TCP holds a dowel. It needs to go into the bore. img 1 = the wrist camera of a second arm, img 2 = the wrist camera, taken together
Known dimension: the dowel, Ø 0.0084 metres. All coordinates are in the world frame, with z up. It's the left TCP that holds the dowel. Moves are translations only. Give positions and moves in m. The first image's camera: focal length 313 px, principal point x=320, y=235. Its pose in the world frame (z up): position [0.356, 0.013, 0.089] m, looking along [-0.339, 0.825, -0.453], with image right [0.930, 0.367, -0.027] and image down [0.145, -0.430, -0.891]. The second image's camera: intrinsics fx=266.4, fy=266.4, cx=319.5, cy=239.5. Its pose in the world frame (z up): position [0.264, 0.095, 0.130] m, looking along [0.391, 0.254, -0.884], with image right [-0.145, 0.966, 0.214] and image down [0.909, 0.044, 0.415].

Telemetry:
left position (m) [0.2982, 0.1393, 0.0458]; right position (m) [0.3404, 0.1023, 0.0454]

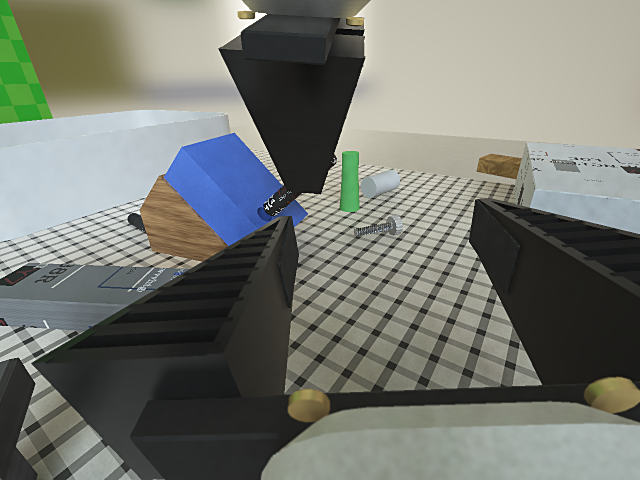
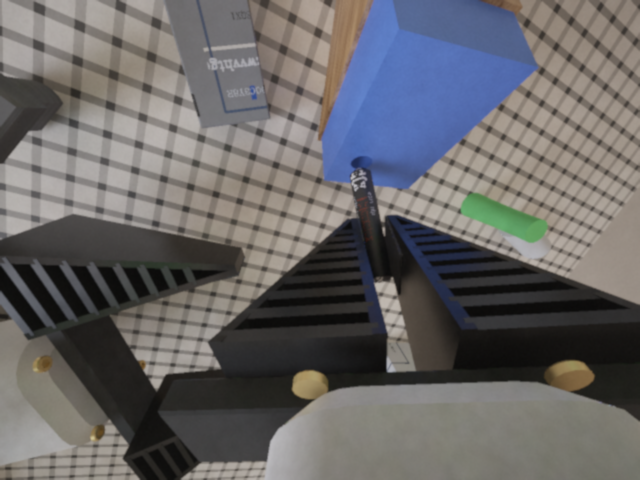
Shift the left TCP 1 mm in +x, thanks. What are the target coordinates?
[0.2992, 0.1393, 0.0458]
